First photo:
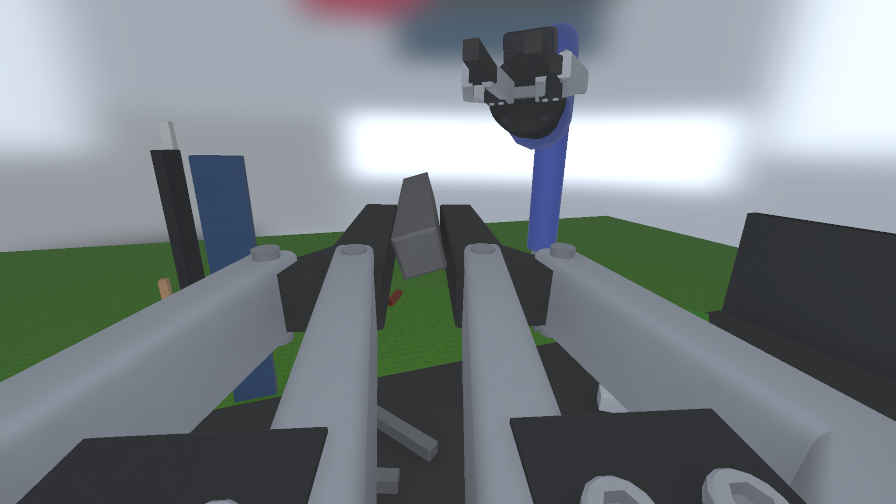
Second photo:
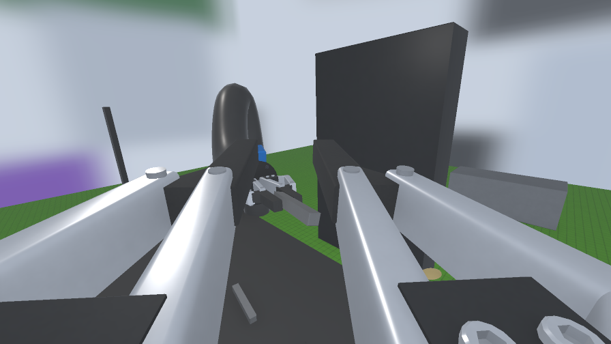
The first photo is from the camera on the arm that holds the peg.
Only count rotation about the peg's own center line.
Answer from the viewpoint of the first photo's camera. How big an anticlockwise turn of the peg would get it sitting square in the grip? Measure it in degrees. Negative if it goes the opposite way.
-16
